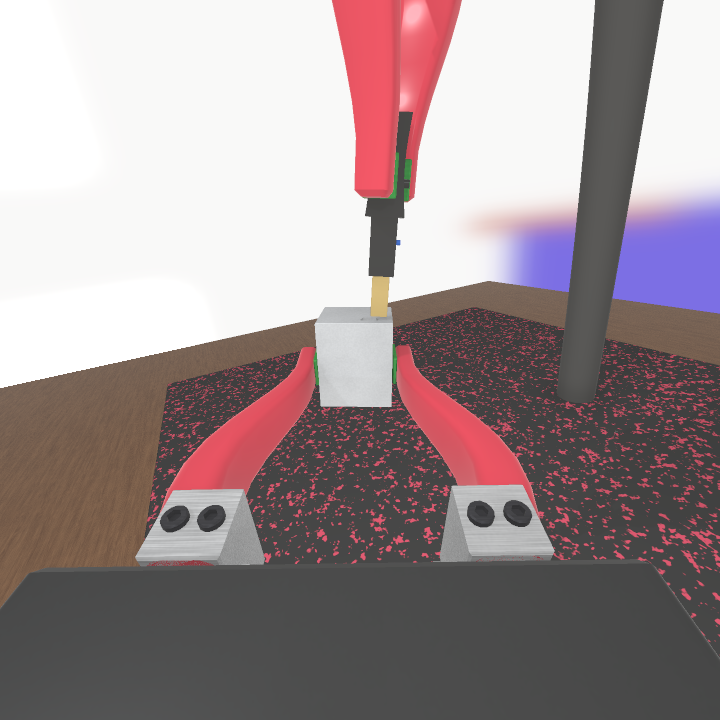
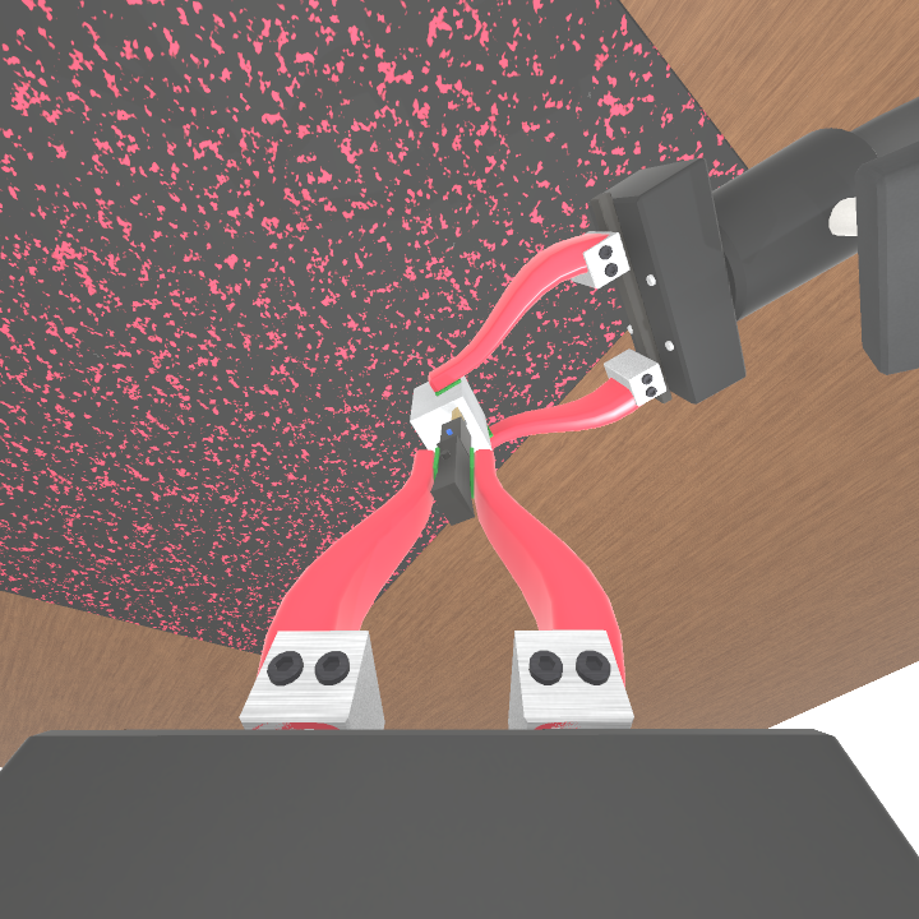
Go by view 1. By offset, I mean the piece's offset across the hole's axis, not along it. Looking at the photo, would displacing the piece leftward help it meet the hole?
Yes
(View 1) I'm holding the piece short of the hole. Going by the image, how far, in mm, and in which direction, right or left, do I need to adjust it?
4.0 mm, left
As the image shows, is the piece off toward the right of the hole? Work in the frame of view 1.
Yes
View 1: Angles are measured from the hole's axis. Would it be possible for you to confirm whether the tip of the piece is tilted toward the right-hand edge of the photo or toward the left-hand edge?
It is tilted toward the left-hand edge.
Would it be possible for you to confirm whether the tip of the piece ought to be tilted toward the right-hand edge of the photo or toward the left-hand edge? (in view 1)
It ought to be tilted toward the right-hand edge.
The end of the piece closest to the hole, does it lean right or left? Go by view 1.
It leans left.
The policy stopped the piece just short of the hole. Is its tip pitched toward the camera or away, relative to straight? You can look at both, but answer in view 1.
Its tip is pitched toward the camera.
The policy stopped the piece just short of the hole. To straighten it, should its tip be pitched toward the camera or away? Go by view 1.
Its tip should be pitched away from the camera.
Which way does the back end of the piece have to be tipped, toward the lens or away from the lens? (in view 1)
Toward the lens
